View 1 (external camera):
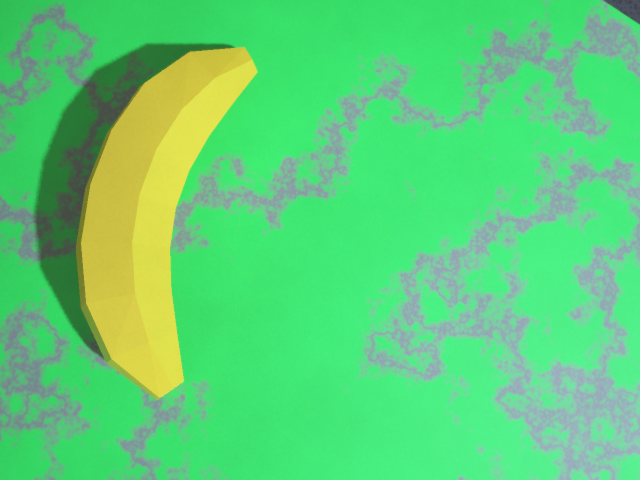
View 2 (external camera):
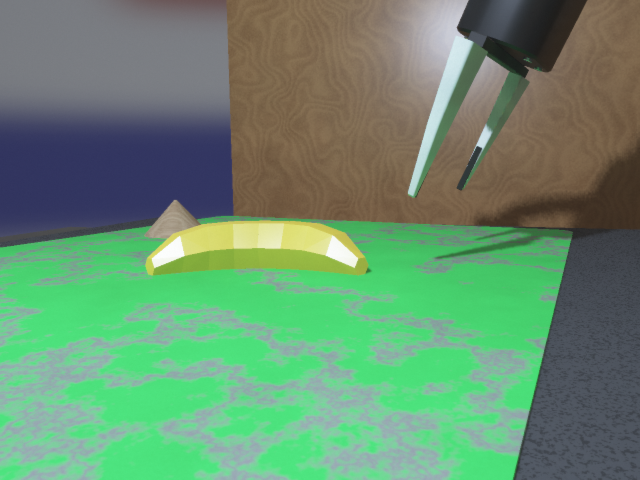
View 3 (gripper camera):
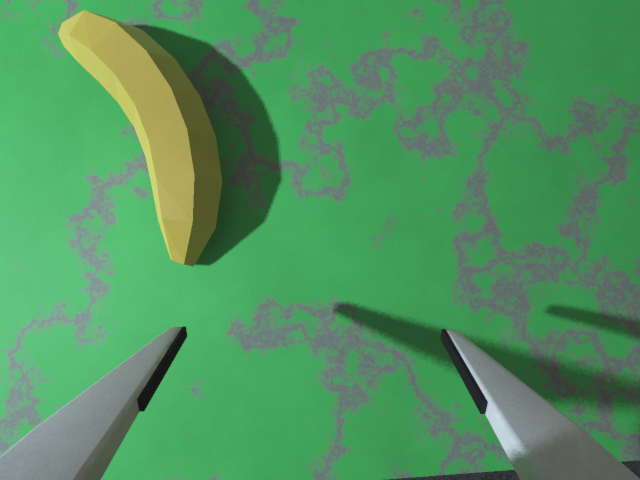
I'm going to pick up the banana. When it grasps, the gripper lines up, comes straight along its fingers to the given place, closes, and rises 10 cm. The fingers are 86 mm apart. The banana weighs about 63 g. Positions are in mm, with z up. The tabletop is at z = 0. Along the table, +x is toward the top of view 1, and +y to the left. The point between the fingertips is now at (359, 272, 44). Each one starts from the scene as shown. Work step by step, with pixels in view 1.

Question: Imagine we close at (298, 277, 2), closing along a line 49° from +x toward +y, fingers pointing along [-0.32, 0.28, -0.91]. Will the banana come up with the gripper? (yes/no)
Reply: Open fingertips: (74, 0) and (241, 143)
Their height above the table: 2 mm
Way in: clear.
The fingers overlap it by 22 mm from their tips.
Width at the pads: 24 mm
Once gripped, the pads press on it about 20° from head-on.
Weight: about 63 g
Center of mass: (148, 202)
The pads can hold that.
Answer: yes

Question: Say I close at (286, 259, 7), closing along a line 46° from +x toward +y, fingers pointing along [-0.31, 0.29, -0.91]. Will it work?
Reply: Open fingertips: (119, 19) and (284, 175)
Their height above the table: 7 mm
Way in: clear.
The fingers overlap it by 17 mm from their tips.
Width at the pads: 26 mm
Once gripped, the pads press on it about 10° from head-on.
Weight: about 63 g
Center of mass: (148, 202)
The pads can hold that.
Answer: Yes.
